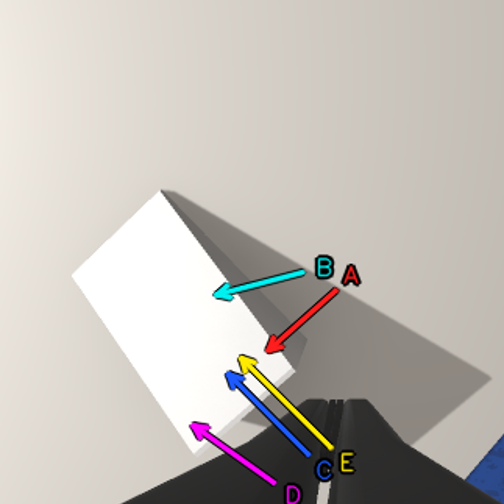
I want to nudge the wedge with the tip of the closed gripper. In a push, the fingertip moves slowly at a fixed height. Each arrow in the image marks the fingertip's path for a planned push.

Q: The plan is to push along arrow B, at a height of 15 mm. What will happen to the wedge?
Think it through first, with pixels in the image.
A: The push goes from (302, 272) to (216, 294).
In the image, it goes mostly left.
The center of mass is at (205, 336).
The push's line passes above the center of mass.
Pushing left, above the center of mass, turns it counterclockwise.
Answer: It slides, and turns counterclockwise by about 20° (seen from above).
